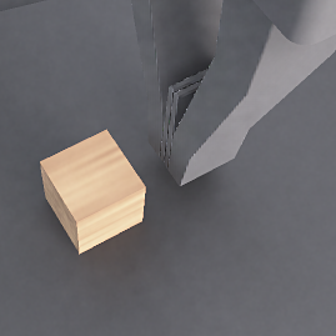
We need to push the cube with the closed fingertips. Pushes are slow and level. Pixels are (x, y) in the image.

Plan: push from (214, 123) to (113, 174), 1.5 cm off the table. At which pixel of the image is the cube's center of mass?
(92, 192)

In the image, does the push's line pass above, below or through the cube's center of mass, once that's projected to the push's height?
Through it

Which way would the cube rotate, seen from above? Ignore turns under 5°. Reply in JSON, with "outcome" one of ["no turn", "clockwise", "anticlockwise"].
{"outcome": "no turn"}
